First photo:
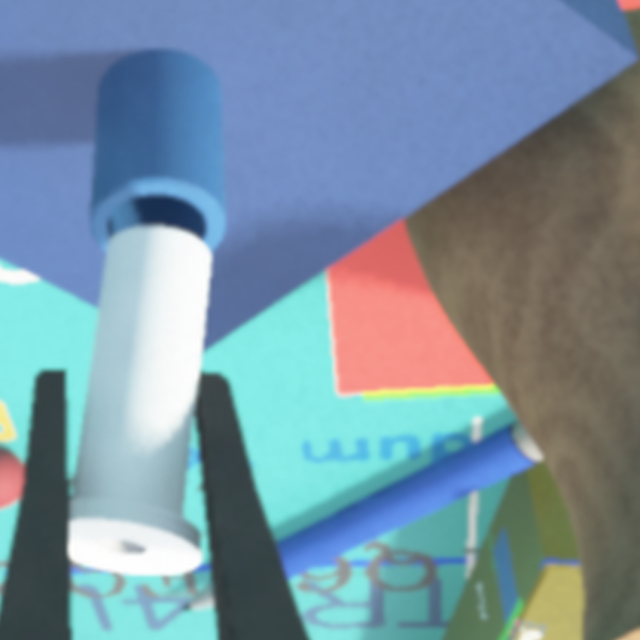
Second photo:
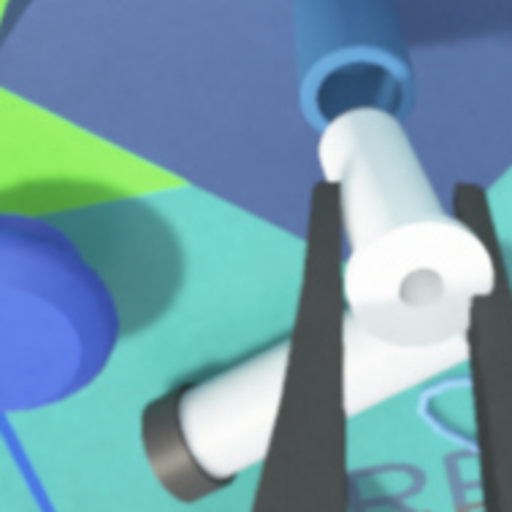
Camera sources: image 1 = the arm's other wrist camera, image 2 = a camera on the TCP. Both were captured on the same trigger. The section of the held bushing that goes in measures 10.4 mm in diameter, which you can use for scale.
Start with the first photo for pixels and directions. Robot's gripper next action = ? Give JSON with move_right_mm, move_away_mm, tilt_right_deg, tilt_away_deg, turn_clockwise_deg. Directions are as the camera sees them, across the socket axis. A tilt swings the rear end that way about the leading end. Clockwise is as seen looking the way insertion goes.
{"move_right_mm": -0.2, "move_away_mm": 3.2, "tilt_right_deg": 5, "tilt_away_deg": -10, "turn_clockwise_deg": 0}
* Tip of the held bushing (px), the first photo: (158, 253)
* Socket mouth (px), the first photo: (157, 227)
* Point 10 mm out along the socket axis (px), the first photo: (155, 301)
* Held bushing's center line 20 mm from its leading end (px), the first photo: (135, 436)
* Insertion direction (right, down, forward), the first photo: [0.09, -0.74, 0.66]
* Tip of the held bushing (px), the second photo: (363, 148)
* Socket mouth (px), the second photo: (359, 97)
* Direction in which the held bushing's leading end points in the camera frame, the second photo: [-0.12, -0.36, 0.93]
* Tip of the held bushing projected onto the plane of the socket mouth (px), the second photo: (358, 118)
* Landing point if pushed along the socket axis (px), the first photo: (159, 207)
